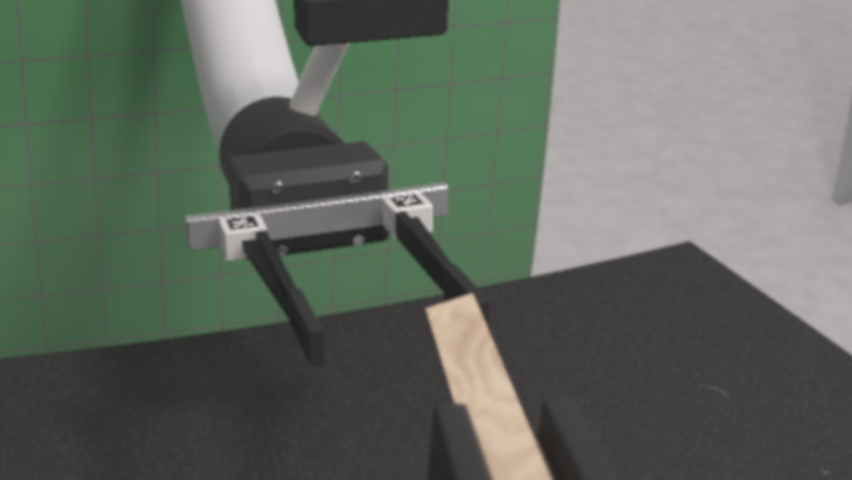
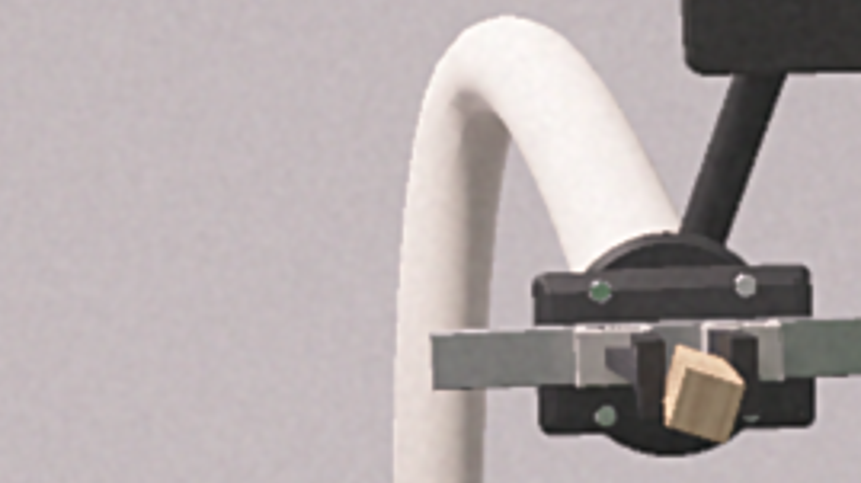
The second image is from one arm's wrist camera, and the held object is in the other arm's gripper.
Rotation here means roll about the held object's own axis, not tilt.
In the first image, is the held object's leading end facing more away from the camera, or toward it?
Away

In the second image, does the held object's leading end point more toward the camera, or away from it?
Toward

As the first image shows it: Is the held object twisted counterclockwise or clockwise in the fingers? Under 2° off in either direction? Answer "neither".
Counterclockwise
